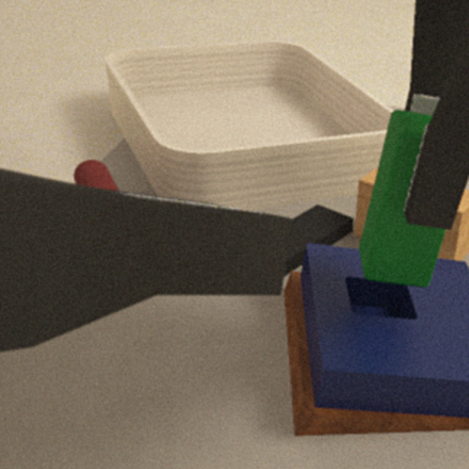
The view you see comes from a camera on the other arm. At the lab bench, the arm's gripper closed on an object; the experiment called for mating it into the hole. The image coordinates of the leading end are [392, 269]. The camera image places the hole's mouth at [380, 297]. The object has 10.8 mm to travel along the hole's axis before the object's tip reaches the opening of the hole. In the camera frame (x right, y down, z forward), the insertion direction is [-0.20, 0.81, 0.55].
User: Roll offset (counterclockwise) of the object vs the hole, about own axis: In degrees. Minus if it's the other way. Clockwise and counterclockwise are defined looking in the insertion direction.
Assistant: -2
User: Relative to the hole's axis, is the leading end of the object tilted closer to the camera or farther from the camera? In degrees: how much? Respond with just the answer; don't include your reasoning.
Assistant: closer, 2 degrees
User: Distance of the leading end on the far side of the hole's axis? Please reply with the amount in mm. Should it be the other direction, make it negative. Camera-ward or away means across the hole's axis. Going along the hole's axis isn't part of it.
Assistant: 0
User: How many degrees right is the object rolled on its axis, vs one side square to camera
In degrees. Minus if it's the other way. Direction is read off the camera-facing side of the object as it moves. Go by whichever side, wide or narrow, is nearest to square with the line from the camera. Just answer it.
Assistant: 15
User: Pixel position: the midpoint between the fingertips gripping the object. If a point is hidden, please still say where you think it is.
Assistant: [419, 195]
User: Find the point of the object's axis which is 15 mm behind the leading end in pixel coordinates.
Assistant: [404, 225]
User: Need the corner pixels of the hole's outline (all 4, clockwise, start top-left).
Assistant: [344, 275], [406, 282], [418, 320], [352, 313]
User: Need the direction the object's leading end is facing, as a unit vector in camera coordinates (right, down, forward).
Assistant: [-0.20, 0.83, 0.52]
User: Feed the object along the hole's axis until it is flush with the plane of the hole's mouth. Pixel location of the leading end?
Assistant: [384, 297]
